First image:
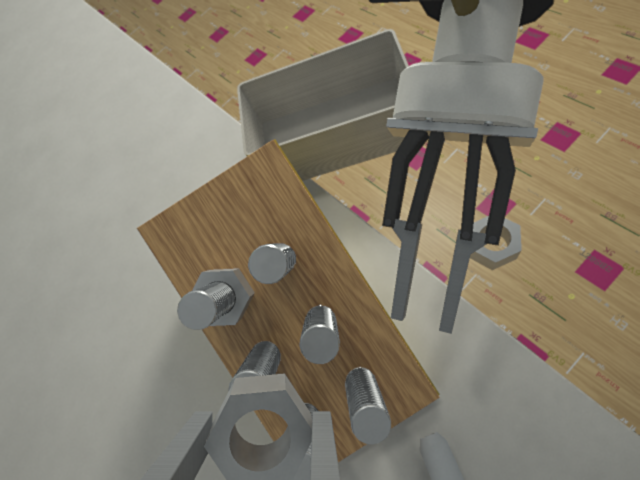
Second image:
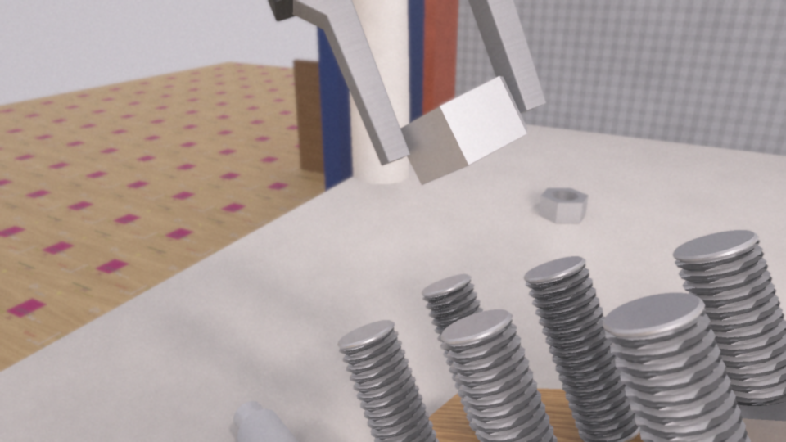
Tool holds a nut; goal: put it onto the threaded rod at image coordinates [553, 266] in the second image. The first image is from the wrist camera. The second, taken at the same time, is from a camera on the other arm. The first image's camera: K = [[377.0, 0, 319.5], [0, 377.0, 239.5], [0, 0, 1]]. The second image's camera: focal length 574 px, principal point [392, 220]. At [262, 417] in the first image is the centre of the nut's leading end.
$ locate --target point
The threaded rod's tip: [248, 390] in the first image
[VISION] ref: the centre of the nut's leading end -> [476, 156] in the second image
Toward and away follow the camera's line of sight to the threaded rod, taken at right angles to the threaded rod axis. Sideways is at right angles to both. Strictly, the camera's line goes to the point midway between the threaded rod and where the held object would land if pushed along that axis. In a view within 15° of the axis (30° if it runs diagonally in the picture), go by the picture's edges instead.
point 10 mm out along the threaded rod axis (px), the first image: [244, 398]
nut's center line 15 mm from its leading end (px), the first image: [260, 433]
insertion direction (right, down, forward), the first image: [0.01, 0.00, 1.00]
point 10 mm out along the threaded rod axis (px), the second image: [544, 241]
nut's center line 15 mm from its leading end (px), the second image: [456, 117]
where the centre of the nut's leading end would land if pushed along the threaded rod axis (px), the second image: [522, 285]
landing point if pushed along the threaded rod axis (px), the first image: [275, 378]
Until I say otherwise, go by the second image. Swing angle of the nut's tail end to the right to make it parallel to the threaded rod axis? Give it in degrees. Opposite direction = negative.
6.2
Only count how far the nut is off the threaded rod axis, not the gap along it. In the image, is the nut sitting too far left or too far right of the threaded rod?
Left
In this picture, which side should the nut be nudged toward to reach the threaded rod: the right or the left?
It should be nudged toward the right.
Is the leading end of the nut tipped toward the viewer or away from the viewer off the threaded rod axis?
away
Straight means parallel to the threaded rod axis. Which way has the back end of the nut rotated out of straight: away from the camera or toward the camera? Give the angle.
Toward the camera, 3.7°
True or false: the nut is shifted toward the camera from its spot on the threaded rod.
True
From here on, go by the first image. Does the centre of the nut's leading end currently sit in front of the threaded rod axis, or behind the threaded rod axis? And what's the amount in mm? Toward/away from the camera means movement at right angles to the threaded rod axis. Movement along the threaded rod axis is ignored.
in front, 12.9 mm
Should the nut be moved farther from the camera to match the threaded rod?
Yes
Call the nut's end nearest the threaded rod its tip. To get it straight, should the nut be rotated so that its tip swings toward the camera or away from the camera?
Toward the camera
